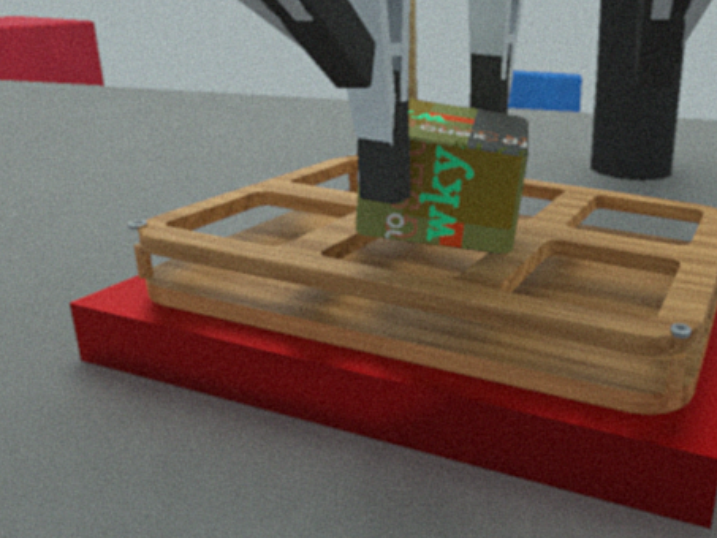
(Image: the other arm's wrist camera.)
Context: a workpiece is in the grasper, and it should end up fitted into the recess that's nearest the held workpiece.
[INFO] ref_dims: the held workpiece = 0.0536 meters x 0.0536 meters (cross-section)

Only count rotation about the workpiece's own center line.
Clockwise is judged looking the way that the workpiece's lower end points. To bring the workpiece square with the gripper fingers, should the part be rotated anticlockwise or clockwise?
clockwise
